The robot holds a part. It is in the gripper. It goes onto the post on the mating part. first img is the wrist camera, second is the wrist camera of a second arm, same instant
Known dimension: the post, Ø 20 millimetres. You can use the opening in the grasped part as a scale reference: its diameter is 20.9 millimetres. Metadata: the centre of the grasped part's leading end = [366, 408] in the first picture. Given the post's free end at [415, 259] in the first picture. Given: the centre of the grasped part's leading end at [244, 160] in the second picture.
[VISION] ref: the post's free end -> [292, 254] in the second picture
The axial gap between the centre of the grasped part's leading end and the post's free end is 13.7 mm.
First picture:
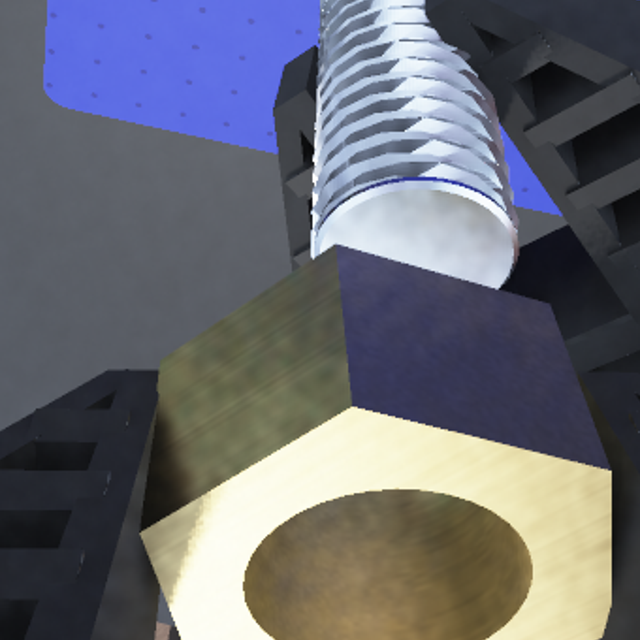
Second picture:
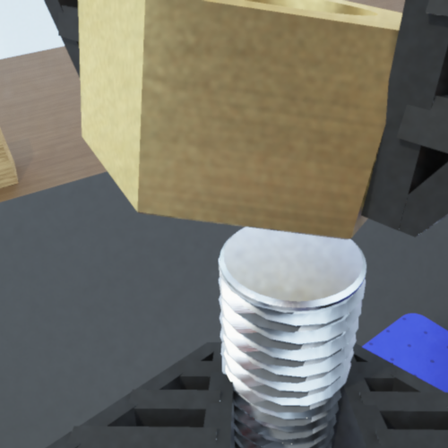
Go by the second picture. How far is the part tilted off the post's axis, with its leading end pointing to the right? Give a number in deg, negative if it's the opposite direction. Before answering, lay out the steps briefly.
Leading end at [244, 160]
10 mm back along its center line: [258, 70]
If it were straight, that would be at [244, 71]
The difference has a component of 13.6 px to the right
At about 9.65 px/mm, that's 13.6 / 9.65 = 1.4 mm
Its back end leans asin(1.4 / 10) = 8° that way, so its leading end points to the left
Answer: -8
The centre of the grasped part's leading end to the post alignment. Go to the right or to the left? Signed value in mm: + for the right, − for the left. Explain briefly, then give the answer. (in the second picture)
Leading end at [244, 160], post at [292, 254]
Gap along the axis ≈ 13.7 mm
Pushed straight on, it lands at [244, 256]
Its miss has a component of 47.9 px to the left
Scale that way ≈ 7.61 px/mm
Offset = 47.9 / 7.61 = 6.3 mm
Answer: 6.3
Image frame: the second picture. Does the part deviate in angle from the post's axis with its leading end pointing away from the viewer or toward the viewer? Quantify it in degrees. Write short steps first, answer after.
If it were straight, the part would be seen about 64° from end-on
It's seen about 69° from end-on
Its back end leans 69 - 64 = 5° away from the viewer, so its leading end points toward the viewer
Answer: 5° toward
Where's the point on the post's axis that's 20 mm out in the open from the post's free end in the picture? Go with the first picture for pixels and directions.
[429, 446]
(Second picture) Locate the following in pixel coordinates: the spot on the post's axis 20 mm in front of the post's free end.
[302, 105]
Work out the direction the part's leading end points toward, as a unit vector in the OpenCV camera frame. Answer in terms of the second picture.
[-0.13, 0.85, 0.51]
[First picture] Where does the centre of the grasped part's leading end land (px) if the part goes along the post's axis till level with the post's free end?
[363, 288]
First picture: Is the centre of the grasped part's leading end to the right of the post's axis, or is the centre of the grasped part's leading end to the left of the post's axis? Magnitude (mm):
5.0 mm left
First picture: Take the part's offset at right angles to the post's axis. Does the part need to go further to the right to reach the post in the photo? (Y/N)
Y
